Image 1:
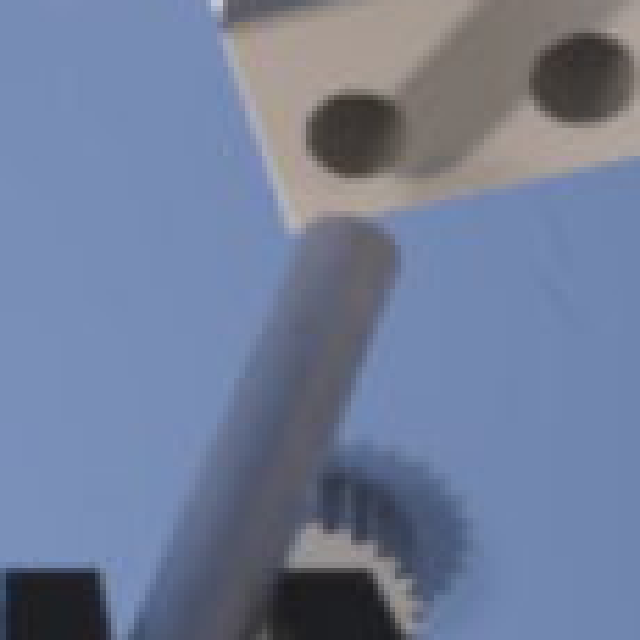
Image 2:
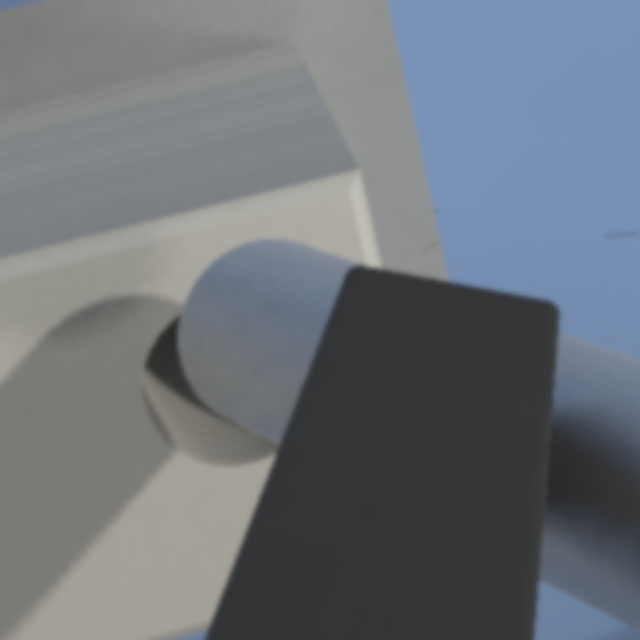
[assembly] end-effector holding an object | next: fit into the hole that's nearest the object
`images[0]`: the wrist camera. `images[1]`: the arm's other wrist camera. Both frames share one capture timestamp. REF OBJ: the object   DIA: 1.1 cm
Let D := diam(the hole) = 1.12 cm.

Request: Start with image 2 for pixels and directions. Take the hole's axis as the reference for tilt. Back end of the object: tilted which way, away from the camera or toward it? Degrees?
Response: Toward the camera, 4°
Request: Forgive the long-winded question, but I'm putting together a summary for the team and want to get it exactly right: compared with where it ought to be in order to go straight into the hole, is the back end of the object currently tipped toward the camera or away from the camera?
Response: Toward
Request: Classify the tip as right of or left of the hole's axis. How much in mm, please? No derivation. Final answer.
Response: 2.5 mm right
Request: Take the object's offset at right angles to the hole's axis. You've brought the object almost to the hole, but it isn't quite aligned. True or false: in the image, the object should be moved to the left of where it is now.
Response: True
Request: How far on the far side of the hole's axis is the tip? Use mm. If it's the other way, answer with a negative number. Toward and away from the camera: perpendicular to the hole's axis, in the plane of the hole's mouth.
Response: -6.6
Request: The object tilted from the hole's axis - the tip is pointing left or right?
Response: left
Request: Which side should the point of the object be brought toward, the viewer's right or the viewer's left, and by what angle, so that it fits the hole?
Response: The viewer's right, 16°
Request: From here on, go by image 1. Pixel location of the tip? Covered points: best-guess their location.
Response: [353, 243]
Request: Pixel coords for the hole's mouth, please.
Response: [356, 135]
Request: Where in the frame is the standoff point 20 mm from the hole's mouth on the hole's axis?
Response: [354, 234]
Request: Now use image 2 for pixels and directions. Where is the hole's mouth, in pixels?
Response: [232, 381]
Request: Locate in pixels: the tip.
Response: [259, 328]
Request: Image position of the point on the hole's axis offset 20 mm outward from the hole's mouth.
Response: [265, 498]
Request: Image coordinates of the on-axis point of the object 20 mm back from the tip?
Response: [392, 384]
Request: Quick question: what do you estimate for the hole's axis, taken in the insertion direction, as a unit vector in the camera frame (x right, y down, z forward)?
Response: [-0.22, -0.23, 0.95]
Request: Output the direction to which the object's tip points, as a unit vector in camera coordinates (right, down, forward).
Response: [-0.46, -0.07, 0.88]
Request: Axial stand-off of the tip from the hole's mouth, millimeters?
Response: 10.9 mm
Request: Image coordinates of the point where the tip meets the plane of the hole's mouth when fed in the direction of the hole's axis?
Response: [241, 274]
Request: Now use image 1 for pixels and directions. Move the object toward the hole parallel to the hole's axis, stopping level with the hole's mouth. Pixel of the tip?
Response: [354, 189]
